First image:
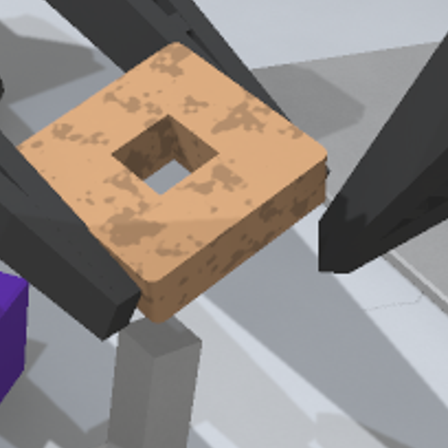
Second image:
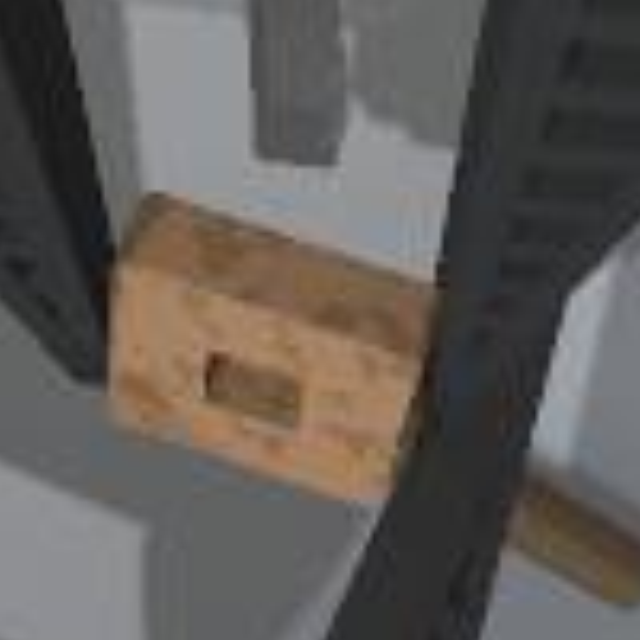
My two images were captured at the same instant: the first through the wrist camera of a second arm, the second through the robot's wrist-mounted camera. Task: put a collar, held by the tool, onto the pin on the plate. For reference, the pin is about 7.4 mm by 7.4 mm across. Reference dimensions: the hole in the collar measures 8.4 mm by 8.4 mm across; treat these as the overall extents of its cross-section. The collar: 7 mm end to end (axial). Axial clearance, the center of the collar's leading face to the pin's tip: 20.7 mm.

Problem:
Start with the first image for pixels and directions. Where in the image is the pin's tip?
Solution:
(160, 333)
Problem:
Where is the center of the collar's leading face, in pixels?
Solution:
(170, 198)
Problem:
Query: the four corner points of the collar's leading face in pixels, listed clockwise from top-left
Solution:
(15, 199), (180, 86), (330, 198), (157, 328)
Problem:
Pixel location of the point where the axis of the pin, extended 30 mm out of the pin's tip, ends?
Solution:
(188, 113)
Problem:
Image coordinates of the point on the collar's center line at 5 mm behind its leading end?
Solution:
(166, 168)
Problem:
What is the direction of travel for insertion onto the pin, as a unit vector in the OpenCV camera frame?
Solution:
[-0.07, 0.82, 0.56]
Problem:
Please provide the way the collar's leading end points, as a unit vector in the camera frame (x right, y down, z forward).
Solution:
[0.13, 0.60, 0.79]
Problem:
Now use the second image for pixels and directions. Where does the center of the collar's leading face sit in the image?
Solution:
(281, 322)
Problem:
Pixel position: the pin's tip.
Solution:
(302, 136)
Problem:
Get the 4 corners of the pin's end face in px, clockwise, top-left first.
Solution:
(269, 102), (350, 112), (333, 169), (254, 160)
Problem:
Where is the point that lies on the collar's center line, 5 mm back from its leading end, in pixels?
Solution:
(262, 369)
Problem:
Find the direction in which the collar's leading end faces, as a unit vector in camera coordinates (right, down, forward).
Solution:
[0.27, -0.82, 0.51]
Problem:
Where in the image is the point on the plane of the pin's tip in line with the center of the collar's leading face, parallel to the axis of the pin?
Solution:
(271, 146)
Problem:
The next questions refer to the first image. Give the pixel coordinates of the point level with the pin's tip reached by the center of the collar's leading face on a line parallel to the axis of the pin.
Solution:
(151, 346)
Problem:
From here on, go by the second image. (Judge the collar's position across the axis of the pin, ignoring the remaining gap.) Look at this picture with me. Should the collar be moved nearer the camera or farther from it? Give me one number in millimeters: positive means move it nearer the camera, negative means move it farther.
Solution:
+1.0 mm
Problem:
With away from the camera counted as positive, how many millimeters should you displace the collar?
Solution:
-1.0 mm
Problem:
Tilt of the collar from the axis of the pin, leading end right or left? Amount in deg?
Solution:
right, 21.1°
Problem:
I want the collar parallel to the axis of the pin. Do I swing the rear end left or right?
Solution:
right
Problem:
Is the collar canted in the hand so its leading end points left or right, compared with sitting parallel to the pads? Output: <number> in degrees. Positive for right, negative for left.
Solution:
13.8
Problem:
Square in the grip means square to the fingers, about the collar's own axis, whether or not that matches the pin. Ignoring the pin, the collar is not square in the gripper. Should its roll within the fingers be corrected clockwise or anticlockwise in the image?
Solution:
Anticlockwise
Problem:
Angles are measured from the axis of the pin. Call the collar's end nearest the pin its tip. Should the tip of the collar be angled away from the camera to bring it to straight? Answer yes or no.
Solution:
yes
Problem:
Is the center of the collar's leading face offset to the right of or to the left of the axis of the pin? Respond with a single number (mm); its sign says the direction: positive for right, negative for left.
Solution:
-2.8
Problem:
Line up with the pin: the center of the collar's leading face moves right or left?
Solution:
right
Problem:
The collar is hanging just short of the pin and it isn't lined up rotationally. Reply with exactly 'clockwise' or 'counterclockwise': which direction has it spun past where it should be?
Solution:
counterclockwise
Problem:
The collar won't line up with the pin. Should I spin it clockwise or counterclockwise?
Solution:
Spin it 4.4° clockwise.
